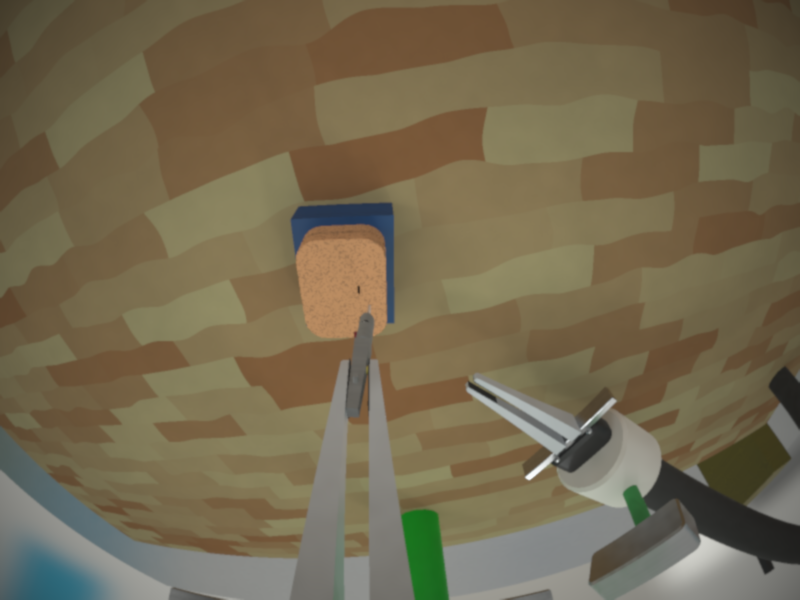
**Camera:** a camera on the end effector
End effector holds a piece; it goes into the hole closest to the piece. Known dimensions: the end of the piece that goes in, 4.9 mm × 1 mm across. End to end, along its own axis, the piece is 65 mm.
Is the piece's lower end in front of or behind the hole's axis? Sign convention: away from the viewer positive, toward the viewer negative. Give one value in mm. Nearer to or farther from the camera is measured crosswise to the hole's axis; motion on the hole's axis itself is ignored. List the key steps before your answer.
Tip at [369, 308], hole at [358, 289]
Gap along the axis ≈ 11.9 mm
Pushed straight in, it lands at [369, 295]
Its miss has a component of 4.9 px away from the viewer
Scale that way ≈ 1.68 px/mm
Offset = 4.9 / 1.68 = 2.9 mm
=> +2.9
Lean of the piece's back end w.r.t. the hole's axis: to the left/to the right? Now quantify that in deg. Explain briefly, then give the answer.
Tip at [369, 308]
50 mm back along its center line: [357, 383]
If it were straight, that would be at [368, 383]
The difference has a component of 10.7 px to the left
At about 2.68 px/mm, that's 10.7 / 2.68 = 4.0 mm
Its back end leans asin(4.0 / 50) = 5° that way, so its tip points to the right
=> 5° left
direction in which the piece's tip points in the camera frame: [0.02, -0.54, 0.84]
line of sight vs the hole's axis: 31°
